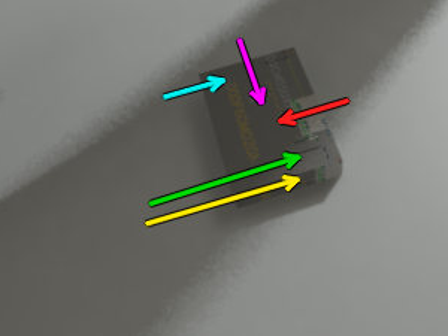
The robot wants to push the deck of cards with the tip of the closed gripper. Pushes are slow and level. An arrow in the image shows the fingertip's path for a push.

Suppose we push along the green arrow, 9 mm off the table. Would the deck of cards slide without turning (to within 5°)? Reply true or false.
false
